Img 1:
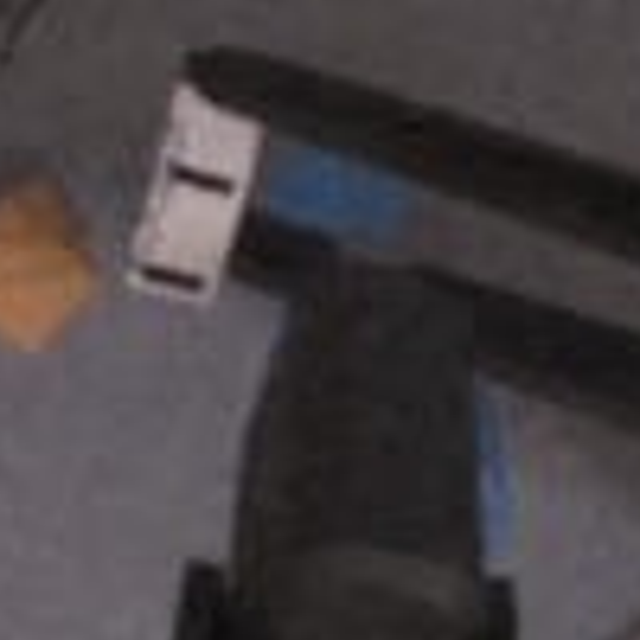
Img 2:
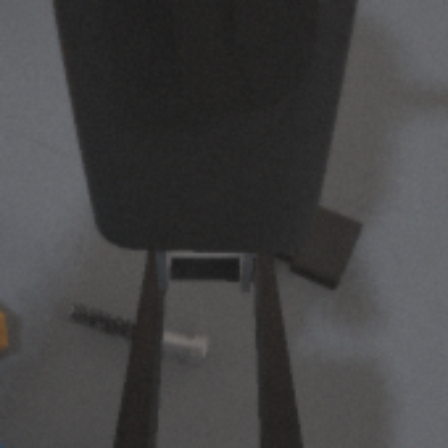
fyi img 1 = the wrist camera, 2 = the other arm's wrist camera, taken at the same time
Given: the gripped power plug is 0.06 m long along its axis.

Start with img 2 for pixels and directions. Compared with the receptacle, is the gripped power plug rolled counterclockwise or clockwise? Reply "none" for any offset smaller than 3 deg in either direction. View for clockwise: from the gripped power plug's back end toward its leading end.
none
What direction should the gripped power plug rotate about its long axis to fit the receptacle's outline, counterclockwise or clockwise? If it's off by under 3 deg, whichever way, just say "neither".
neither
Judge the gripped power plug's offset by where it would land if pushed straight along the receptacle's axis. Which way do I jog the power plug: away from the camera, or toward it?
away
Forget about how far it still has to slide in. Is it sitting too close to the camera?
Yes
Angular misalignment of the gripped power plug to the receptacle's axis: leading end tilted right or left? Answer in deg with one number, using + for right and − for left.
0.0
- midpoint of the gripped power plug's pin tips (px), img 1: [355, 281]
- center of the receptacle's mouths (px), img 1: [187, 230]
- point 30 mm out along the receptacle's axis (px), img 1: [152, 402]
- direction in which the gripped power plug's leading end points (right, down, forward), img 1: [0.01, -0.58, 0.82]
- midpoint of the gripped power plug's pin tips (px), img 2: [205, 275]
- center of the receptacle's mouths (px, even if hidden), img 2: [210, 185]
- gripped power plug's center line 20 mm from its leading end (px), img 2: [205, 198]
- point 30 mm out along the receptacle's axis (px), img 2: [212, 53]
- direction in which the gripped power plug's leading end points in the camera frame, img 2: [-0.01, 0.70, 0.72]
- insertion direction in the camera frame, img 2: [-0.01, 0.70, 0.72]
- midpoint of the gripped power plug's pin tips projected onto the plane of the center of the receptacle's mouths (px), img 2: [205, 276]
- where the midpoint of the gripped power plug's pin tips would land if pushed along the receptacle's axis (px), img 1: [355, 281]
